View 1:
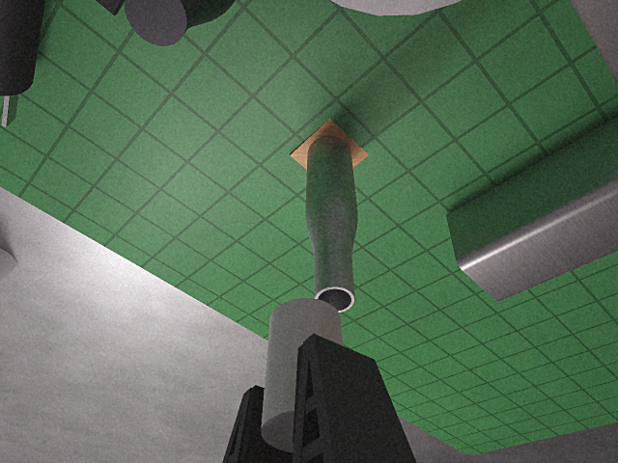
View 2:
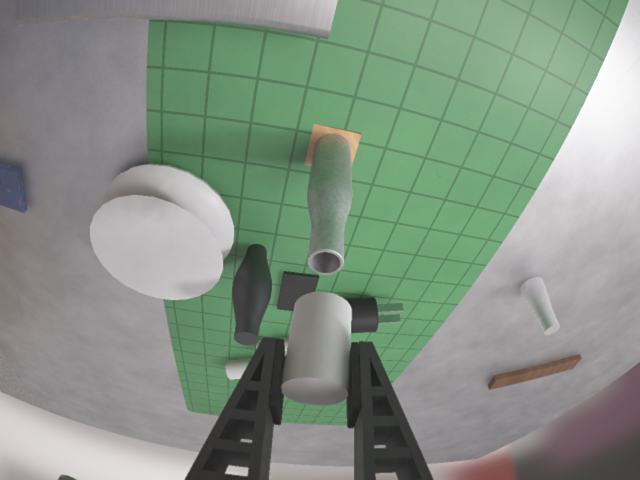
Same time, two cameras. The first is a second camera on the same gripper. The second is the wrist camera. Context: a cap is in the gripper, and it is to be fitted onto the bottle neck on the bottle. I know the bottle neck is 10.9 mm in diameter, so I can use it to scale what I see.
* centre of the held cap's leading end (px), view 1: (305, 321)
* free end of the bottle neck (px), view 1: (334, 300)
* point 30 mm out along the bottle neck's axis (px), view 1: (338, 408)
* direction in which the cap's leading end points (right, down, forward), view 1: [-0.01, -0.63, 0.78]
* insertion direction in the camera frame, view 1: [0.02, -0.65, 0.76]
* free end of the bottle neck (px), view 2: (325, 262)
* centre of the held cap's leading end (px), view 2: (322, 309)
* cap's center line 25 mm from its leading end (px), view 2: (314, 385)
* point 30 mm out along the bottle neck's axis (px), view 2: (320, 348)
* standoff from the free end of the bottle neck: 11 mm
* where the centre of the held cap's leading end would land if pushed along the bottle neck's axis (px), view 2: (324, 282)
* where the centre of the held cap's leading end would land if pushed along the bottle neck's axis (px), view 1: (306, 287)

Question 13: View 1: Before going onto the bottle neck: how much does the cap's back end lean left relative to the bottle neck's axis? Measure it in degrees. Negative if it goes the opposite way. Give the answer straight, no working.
-1.3

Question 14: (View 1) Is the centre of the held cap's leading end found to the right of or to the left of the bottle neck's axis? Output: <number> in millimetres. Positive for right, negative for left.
-7

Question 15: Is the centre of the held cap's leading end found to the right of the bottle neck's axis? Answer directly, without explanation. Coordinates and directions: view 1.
no

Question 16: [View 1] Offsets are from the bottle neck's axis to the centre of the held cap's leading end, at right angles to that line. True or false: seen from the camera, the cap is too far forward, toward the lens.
True

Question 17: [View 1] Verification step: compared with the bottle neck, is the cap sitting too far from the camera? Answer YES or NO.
NO

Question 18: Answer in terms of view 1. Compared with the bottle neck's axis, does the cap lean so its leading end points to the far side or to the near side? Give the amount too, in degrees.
far side, 1.3°
